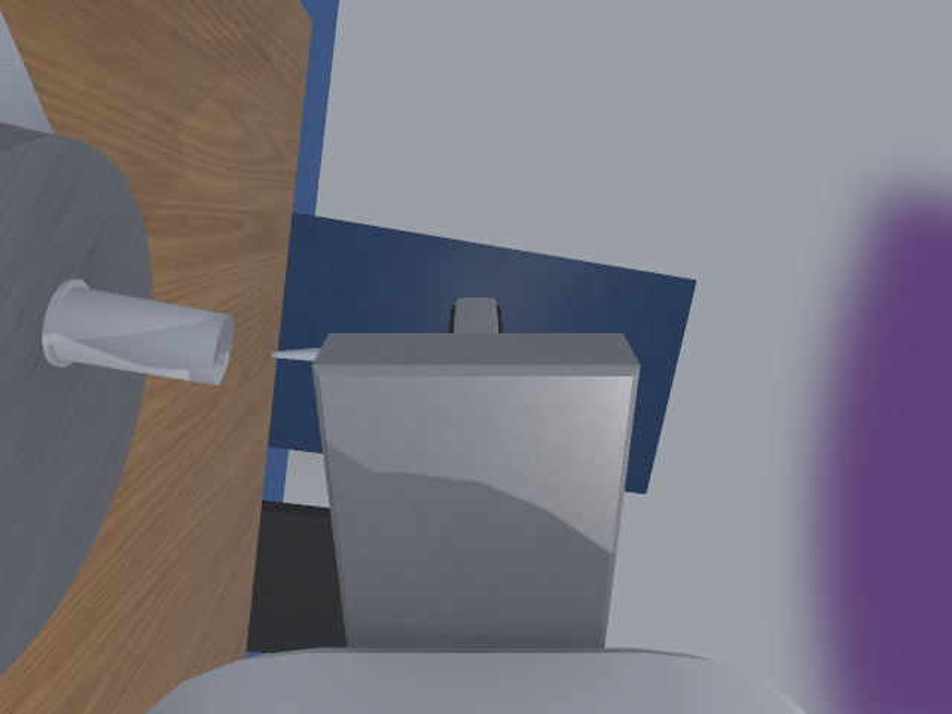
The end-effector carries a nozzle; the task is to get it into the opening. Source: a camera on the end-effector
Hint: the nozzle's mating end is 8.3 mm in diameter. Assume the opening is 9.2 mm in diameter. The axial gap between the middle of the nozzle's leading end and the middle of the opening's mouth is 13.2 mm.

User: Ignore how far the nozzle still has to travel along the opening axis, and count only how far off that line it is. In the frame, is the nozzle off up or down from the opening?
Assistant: up
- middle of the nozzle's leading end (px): [272, 354]
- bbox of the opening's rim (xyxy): [218, 334, 228, 366]

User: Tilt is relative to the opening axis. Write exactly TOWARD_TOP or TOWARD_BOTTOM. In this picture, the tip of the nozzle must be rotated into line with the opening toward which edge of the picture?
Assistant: TOWARD_TOP

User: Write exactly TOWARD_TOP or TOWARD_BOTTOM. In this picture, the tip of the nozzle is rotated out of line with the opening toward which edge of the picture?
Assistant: TOWARD_BOTTOM

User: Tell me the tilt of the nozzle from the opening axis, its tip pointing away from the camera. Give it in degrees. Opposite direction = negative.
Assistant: 10.9
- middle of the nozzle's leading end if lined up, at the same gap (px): [271, 358]
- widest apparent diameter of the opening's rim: 32 px
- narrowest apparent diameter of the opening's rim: 7 px
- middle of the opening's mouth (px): [223, 350]
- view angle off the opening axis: 78.4°
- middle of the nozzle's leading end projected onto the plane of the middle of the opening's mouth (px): [225, 346]
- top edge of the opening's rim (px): [226, 334]
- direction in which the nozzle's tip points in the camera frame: [-1.00, 0.00, 0.00]
